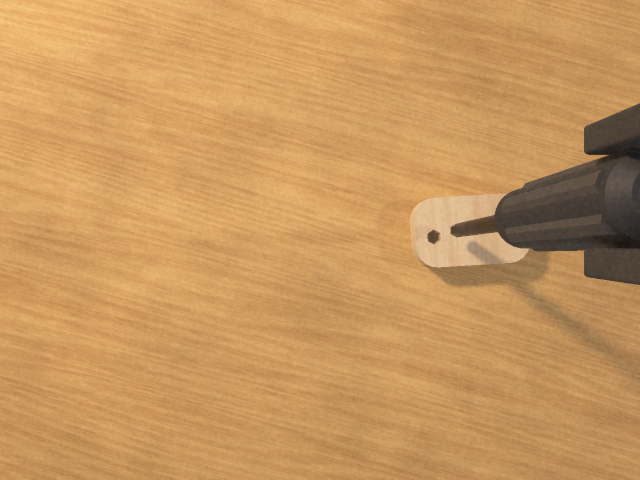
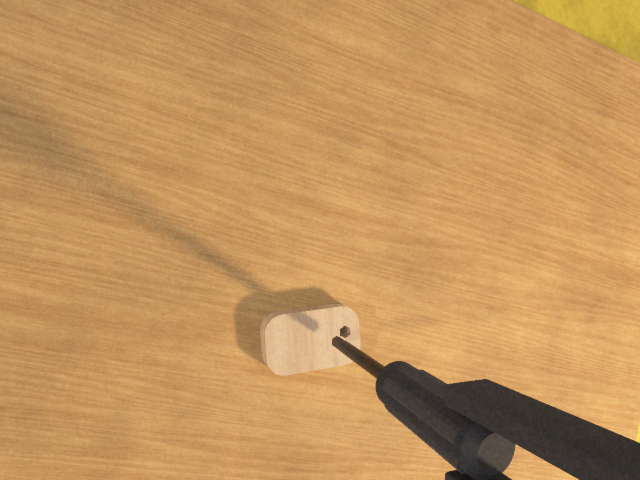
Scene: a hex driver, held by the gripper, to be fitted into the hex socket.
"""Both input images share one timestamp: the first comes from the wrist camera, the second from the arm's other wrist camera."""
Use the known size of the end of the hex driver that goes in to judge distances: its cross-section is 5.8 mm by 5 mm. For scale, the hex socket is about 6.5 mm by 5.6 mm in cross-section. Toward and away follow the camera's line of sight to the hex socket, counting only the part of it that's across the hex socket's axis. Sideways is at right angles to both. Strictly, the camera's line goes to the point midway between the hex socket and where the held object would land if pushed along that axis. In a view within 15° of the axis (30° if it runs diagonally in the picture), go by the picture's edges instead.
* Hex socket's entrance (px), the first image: (434, 237)
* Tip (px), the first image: (456, 230)
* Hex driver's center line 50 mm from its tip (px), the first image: (502, 222)
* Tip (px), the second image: (336, 341)
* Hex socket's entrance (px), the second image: (345, 331)
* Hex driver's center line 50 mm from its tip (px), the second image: (378, 371)
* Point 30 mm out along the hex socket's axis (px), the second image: (369, 344)
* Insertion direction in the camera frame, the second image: [-0.33, -0.02, 0.94]
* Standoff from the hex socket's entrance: 7.4 mm
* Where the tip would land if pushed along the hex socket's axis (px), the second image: (331, 338)
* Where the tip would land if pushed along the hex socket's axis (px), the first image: (451, 230)

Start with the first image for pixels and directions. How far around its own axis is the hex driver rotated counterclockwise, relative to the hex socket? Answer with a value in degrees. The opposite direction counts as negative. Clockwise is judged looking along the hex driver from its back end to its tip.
-4

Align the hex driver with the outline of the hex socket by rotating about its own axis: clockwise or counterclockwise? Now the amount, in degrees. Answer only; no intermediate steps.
Counterclockwise, 4°

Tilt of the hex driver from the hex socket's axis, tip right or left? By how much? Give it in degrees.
Left, 1°

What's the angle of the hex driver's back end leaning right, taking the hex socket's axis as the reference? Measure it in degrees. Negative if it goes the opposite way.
1

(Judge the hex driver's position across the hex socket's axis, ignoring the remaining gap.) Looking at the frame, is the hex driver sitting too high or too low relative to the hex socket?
Too high

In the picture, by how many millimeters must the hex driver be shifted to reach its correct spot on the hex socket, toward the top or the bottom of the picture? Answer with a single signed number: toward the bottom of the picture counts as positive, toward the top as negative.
+2.6 mm

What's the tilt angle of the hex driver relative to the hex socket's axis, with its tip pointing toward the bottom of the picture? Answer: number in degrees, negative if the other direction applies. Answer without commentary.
2
